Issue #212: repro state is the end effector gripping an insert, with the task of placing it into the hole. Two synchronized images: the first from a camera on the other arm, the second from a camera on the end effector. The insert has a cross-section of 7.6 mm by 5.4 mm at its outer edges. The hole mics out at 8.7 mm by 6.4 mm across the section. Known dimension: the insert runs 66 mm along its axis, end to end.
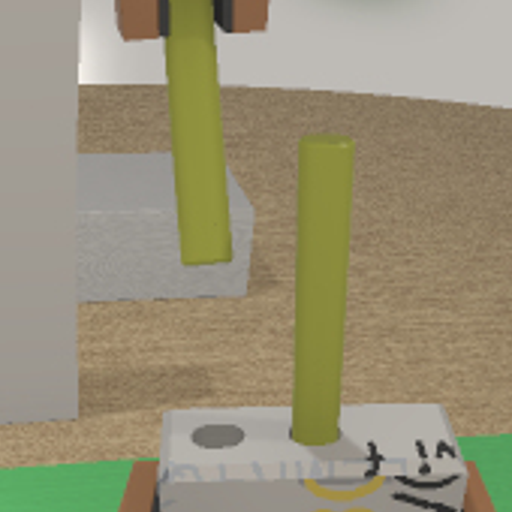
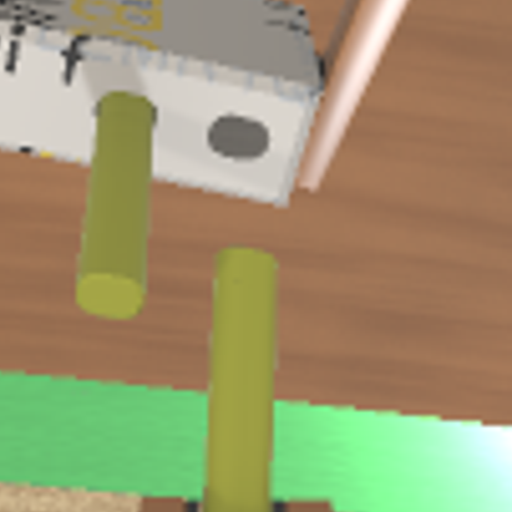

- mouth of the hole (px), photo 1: [218, 435]
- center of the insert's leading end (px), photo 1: [207, 264]
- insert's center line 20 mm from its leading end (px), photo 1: [196, 130]
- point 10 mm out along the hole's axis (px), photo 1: [215, 384]
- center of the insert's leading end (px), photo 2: [246, 258]
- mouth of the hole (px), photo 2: [238, 137]
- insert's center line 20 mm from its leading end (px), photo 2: [241, 405]
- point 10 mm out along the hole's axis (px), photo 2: [241, 169]
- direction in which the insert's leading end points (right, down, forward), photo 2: [0.05, -0.93, 0.36]
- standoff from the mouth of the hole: 29.4 mm
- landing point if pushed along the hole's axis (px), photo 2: [239, 153]
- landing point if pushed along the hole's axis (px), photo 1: [213, 427]
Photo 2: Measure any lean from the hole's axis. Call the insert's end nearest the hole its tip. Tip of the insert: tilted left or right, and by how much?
Right by 5.1°
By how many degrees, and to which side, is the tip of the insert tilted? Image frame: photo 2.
5.1° to the right
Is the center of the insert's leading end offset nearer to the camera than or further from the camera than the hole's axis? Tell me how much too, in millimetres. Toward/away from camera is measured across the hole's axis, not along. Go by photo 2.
2.5 mm further
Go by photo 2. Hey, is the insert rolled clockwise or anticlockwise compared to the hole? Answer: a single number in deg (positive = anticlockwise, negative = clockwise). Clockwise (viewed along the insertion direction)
-4.0
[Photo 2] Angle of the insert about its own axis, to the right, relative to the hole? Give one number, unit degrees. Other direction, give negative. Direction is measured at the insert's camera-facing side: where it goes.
4.0
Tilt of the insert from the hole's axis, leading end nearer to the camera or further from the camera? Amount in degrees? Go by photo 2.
27.5° nearer
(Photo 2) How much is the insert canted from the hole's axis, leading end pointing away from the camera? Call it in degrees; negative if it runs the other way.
-27.5
